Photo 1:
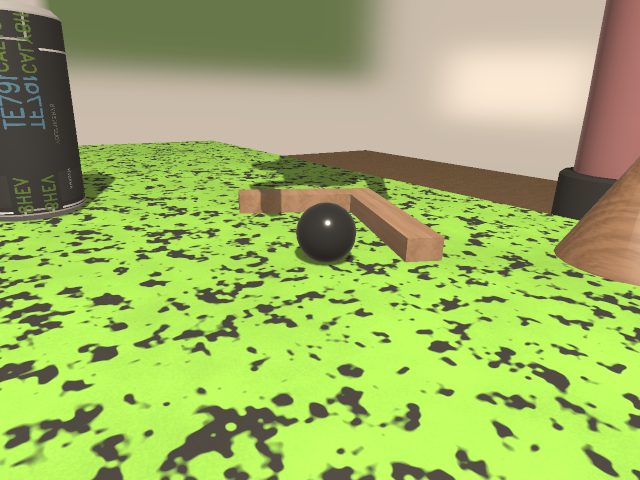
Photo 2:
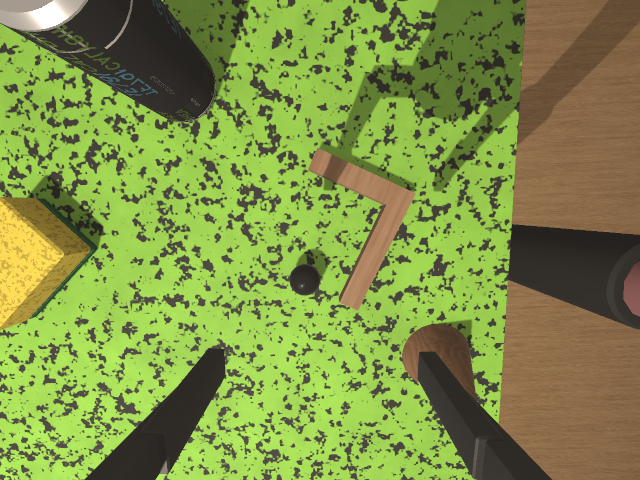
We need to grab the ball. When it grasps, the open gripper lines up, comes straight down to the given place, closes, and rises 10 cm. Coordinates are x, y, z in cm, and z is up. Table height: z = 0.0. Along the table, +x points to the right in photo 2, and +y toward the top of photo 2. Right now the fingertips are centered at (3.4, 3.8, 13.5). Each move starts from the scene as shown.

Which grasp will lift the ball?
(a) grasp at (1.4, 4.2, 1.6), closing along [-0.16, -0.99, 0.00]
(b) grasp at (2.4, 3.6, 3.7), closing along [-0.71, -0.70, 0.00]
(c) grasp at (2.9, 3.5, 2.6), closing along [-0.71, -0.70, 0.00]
(a)
